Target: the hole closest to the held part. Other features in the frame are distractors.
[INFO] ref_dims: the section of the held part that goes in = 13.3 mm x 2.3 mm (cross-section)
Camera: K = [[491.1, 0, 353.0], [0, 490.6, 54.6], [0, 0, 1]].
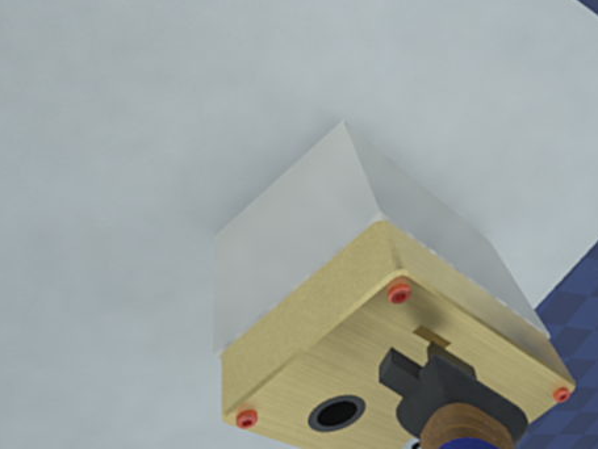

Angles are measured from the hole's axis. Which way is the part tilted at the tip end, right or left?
Right
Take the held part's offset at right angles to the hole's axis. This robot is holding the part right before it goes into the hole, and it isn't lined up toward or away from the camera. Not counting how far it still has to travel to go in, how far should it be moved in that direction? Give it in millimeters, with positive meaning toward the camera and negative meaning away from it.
+4.4 mm
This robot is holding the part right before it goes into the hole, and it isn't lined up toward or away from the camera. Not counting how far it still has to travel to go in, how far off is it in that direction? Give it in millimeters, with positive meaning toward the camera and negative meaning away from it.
-4.4 mm
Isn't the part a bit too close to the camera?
No
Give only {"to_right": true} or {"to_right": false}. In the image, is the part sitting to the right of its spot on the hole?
{"to_right": true}
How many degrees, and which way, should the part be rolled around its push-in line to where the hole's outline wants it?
15° clockwise.
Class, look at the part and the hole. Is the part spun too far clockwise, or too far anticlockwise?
anticlockwise
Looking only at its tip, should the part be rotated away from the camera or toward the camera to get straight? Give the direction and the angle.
Toward the camera, 27°
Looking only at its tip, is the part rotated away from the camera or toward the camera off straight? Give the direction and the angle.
Away from the camera, 27°
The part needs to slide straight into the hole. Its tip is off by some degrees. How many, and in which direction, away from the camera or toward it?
27 degrees, away from the camera.
